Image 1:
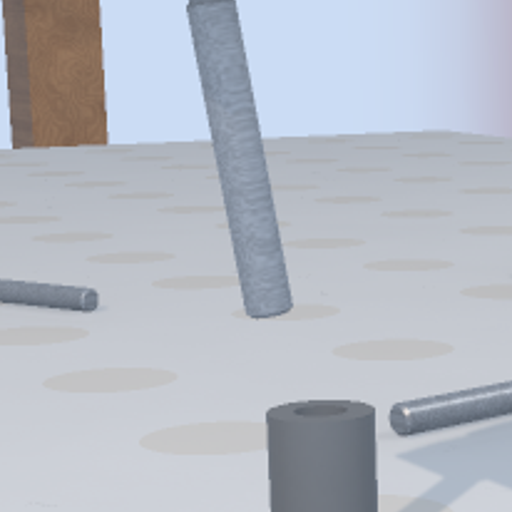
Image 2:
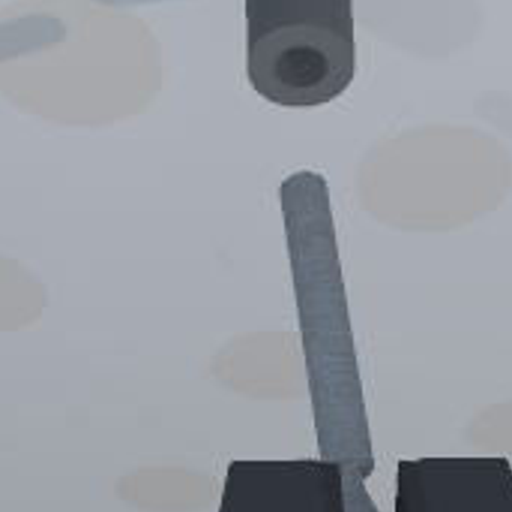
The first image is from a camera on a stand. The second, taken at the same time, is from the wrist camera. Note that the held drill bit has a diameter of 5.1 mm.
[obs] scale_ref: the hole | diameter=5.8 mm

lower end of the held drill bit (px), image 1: (270, 314)
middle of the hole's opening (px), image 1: (320, 410)
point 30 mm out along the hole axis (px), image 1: (310, 129)
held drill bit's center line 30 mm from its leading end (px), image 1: (216, 35)
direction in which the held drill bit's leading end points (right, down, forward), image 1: [0.14, 0.96, 0.25]
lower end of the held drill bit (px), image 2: (302, 183)
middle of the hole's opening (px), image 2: (300, 67)
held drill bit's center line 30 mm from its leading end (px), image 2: (343, 438)
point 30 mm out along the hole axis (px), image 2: (308, 300)
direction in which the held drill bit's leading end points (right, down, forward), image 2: [-0.13, -0.92, 0.38]
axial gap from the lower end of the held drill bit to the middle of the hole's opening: 10.0 mm
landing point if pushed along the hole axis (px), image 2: (300, 113)
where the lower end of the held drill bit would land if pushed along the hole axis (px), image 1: (274, 404)
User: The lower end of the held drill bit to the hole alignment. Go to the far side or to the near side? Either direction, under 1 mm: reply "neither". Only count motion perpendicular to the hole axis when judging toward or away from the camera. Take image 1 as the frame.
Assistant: near side
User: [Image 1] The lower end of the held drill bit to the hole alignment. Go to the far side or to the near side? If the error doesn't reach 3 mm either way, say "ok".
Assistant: near side
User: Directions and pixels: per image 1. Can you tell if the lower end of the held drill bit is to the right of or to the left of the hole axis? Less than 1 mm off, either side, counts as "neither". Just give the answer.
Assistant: left
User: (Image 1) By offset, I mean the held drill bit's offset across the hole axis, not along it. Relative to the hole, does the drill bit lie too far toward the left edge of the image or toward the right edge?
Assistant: It lies too far toward the left edge.
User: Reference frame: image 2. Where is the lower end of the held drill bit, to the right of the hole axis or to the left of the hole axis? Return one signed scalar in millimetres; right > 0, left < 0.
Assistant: -0.2
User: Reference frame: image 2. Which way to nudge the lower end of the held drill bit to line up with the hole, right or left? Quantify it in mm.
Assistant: right, 0.2 mm
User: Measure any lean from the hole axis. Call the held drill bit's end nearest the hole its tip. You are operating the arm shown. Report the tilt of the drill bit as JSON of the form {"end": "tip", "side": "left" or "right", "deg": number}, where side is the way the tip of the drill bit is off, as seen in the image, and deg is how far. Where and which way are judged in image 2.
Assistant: {"end": "tip", "side": "left", "deg": 6}
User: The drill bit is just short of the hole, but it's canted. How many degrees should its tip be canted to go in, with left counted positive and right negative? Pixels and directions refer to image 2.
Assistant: -6°
